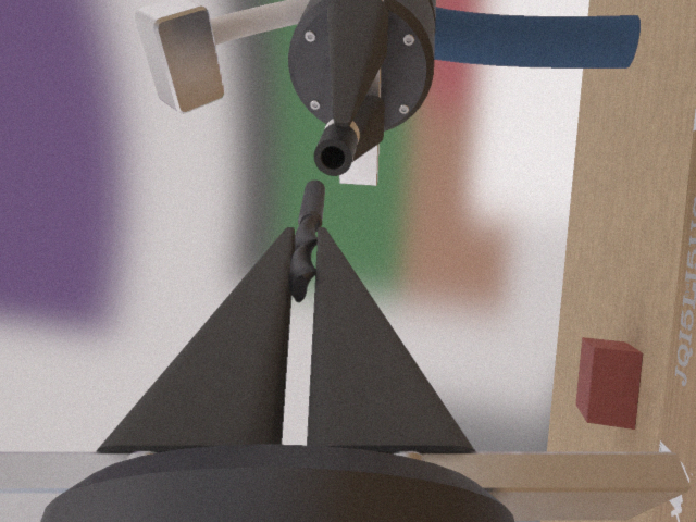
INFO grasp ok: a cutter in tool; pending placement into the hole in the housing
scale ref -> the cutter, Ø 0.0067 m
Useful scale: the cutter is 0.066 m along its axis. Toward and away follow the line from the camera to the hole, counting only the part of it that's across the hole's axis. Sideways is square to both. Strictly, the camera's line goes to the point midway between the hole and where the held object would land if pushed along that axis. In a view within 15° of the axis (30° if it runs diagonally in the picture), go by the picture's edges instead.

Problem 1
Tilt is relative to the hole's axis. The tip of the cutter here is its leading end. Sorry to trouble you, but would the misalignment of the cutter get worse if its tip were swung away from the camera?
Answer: Yes

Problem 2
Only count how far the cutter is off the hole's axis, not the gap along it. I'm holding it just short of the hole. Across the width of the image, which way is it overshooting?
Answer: To the left.

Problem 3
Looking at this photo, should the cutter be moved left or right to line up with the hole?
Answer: It should be moved right.

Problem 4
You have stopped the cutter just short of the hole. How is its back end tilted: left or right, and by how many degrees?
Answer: Right, 4°

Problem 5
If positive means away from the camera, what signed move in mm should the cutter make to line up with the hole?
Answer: -1 mm

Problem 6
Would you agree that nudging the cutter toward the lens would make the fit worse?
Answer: No

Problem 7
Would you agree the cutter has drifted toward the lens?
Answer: No
